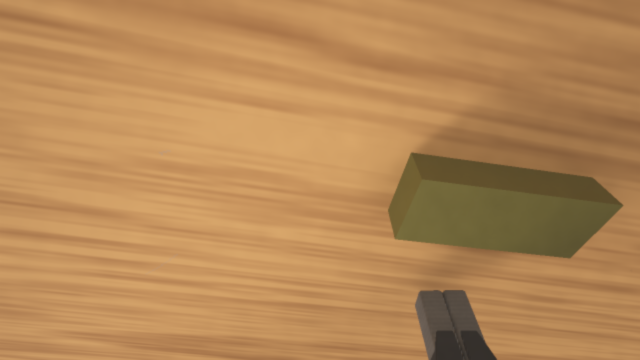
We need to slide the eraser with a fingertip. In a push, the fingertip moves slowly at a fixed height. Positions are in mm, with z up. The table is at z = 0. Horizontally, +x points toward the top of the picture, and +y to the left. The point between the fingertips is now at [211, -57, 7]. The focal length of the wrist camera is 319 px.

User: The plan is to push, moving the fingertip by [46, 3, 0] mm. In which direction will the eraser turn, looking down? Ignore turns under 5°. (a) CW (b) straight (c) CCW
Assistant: a

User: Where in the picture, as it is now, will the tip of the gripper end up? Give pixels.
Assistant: [470, 192]

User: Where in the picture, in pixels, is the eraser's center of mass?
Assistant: [494, 208]

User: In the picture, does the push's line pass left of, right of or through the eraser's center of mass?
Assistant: Left of it
